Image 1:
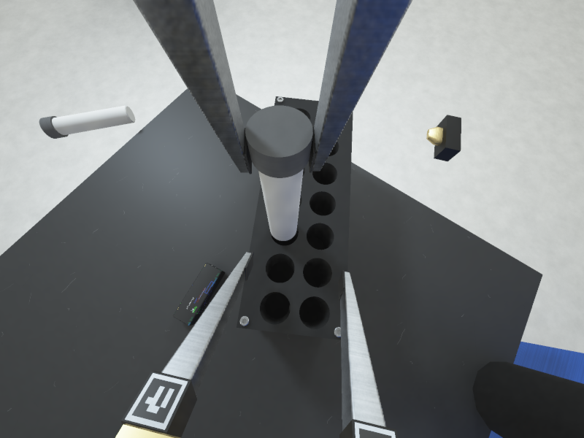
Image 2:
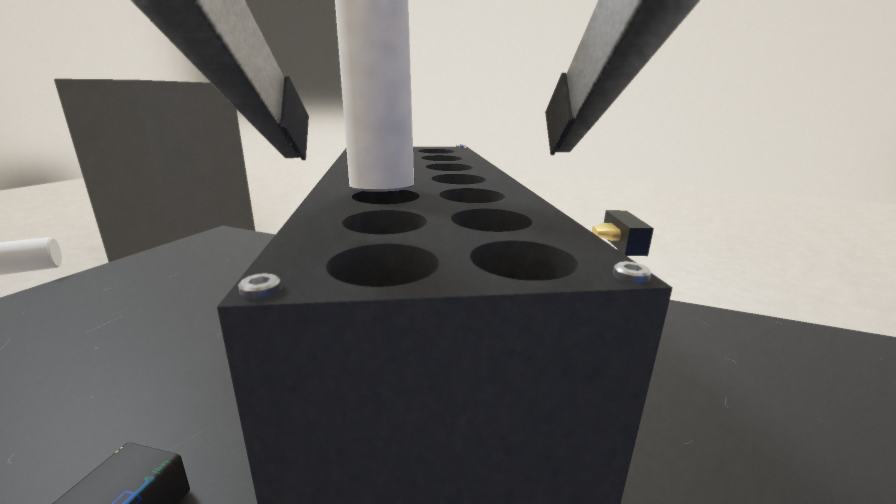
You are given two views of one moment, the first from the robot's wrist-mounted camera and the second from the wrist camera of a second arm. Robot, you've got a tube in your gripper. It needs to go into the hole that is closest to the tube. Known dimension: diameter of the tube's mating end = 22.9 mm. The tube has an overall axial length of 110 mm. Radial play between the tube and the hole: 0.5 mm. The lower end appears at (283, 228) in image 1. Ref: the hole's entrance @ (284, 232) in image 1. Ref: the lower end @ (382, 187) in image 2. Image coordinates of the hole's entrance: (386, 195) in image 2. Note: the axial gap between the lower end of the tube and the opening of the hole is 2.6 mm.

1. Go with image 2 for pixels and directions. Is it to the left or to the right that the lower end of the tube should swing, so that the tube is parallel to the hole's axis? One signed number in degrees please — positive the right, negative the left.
-1
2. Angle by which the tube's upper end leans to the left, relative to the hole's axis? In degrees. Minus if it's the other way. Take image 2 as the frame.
1
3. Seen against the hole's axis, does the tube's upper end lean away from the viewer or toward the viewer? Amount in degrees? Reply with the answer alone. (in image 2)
away, 5 deg
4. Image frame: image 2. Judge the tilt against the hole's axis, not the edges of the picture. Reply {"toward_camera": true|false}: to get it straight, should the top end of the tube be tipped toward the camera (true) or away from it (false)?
{"toward_camera": true}
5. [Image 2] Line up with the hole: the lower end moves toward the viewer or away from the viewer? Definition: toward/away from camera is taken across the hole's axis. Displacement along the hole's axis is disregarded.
toward
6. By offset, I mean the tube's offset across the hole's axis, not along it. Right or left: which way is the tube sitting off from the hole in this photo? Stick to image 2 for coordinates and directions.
left
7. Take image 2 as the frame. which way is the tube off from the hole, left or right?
left
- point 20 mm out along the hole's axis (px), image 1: (284, 225)
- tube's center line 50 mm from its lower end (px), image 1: (282, 200)
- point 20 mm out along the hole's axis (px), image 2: (384, 137)
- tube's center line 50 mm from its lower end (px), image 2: (373, 31)
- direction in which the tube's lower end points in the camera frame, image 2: [0.01, 0.96, 0.29]
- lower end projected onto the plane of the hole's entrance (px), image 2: (382, 194)
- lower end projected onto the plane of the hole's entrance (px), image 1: (283, 229)
